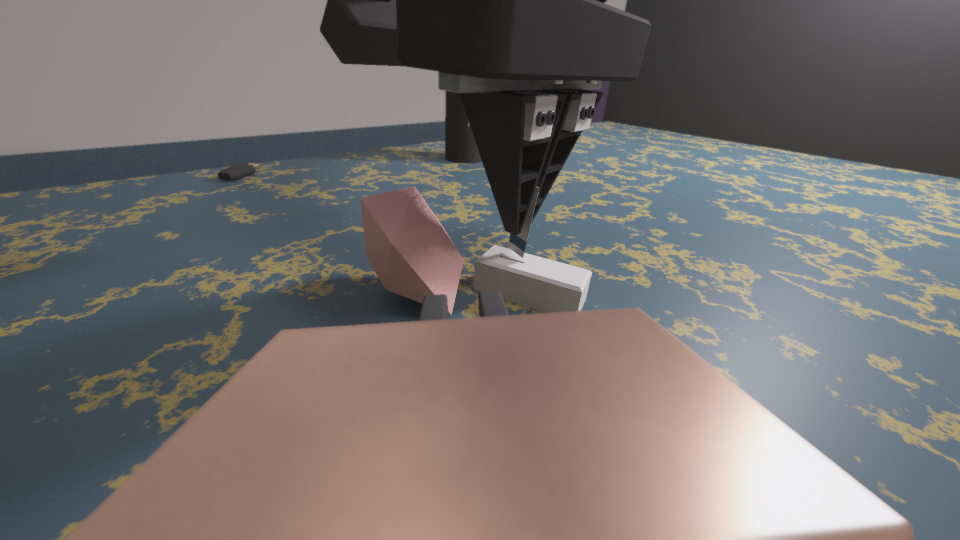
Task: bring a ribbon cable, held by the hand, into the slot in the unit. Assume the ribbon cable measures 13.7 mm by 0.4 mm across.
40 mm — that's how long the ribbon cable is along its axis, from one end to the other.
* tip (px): (515, 252)
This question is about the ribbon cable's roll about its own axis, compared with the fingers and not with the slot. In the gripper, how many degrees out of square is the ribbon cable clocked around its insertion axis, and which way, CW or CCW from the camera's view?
17° CW
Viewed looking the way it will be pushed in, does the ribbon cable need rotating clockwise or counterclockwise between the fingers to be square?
counterclockwise
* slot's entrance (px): (511, 259)
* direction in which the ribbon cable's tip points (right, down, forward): [-0.15, 0.86, 0.50]
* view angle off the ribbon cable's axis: 64°
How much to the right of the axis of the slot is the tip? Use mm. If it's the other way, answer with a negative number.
1.6
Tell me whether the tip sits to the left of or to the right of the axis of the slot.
right
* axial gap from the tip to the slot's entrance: 2.6 mm
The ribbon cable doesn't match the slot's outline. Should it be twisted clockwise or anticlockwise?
anticlockwise
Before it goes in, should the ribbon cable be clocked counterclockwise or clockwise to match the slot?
counterclockwise
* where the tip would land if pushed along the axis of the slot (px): (514, 256)
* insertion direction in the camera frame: [-0.05, 0.87, 0.49]
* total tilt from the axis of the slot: 5°
